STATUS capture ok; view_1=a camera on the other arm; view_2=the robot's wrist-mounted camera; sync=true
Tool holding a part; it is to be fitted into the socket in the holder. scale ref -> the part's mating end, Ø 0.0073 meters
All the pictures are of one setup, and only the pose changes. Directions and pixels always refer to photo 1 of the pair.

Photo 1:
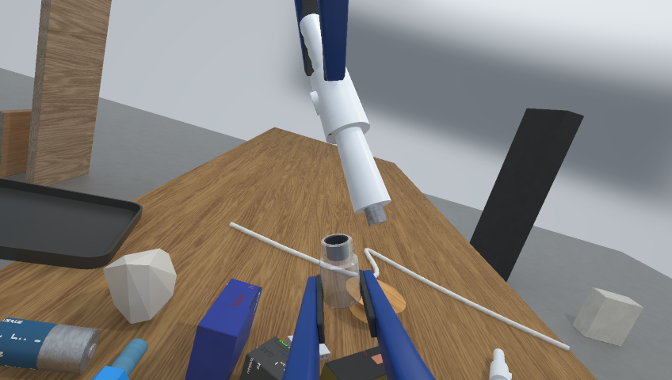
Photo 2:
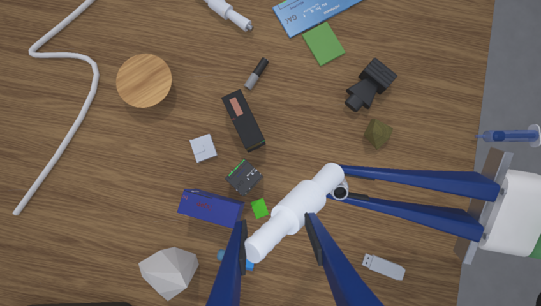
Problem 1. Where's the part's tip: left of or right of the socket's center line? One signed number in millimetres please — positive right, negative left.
+15.8

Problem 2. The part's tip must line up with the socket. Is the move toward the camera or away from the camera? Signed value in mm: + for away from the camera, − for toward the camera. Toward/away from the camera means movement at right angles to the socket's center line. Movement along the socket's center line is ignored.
-7.0

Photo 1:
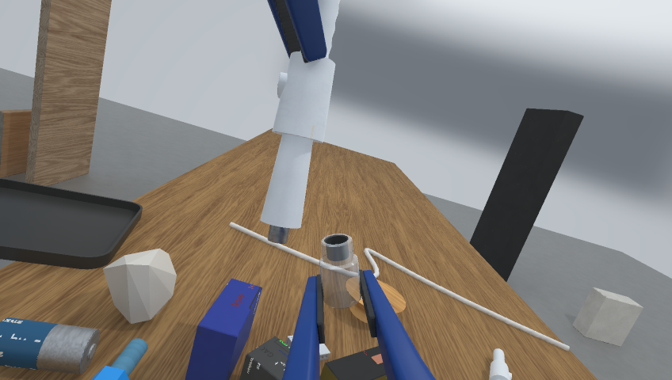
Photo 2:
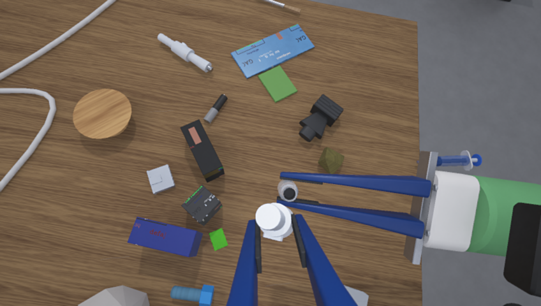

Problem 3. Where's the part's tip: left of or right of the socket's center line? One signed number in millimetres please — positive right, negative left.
-21.0

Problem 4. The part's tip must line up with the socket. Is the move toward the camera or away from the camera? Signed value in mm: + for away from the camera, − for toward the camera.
-2.8

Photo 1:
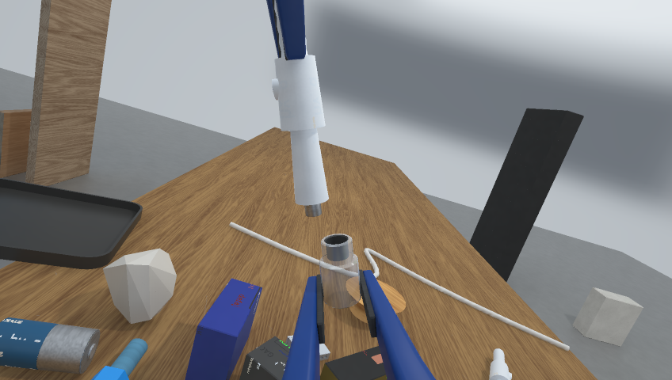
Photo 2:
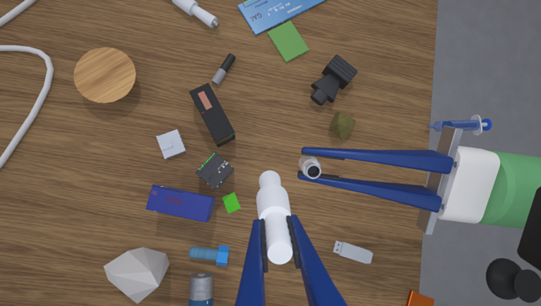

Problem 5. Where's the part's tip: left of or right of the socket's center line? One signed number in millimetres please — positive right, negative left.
-7.7

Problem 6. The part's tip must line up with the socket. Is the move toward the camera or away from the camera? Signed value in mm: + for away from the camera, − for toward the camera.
-30.5

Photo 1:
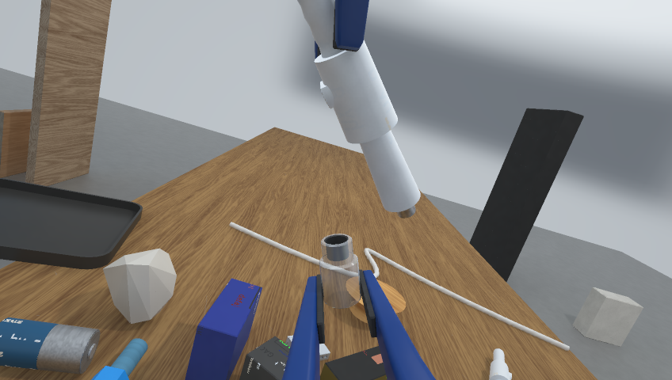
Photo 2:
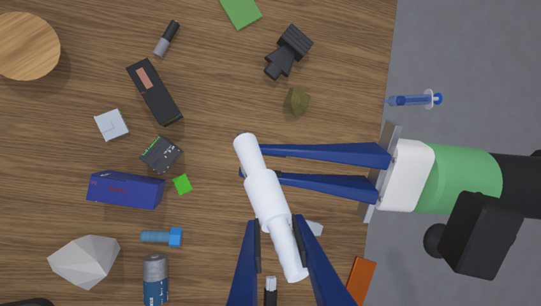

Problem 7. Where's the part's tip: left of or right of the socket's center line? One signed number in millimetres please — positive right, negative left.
+26.8

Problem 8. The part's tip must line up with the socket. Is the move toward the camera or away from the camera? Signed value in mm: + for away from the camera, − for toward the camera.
-13.7

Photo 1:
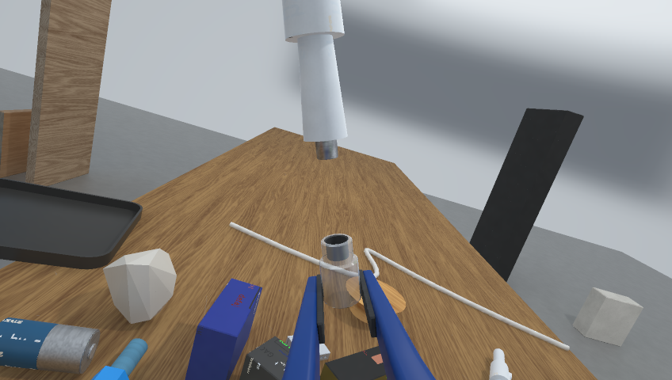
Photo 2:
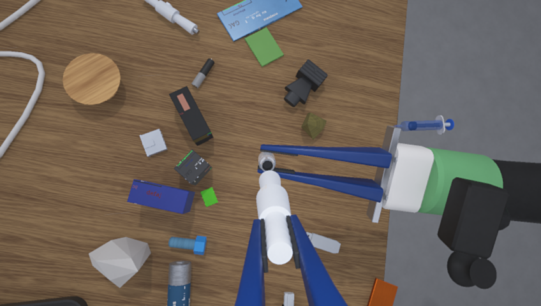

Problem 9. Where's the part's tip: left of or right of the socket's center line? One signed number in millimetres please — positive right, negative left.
0.0

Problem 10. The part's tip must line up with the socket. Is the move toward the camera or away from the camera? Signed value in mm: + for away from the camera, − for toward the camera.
0.0

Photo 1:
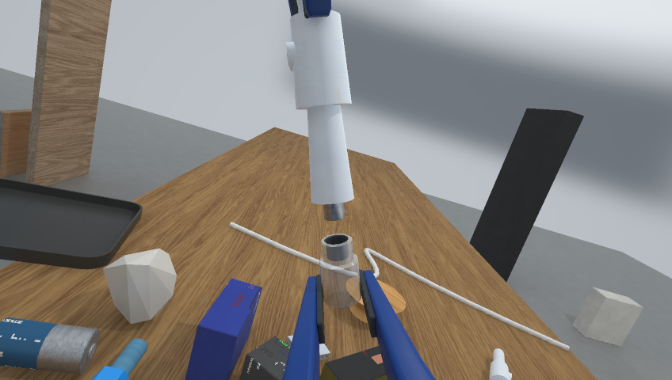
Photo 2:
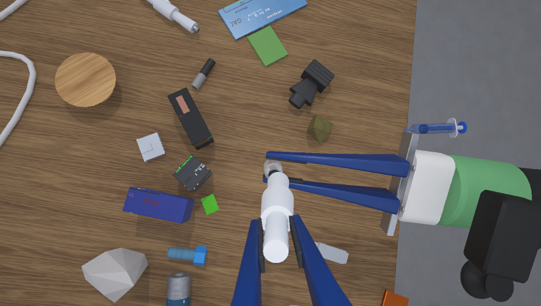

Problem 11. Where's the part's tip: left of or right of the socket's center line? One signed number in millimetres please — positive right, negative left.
+0.2

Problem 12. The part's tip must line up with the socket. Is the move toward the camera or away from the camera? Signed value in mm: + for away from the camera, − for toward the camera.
+2.3
